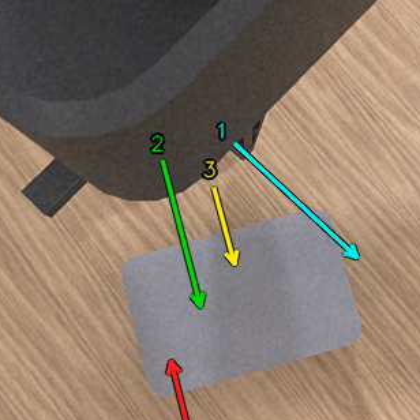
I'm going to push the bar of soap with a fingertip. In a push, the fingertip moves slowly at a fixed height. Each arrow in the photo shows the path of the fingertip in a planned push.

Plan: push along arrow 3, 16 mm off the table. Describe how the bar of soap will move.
It slides along with almost no turn.
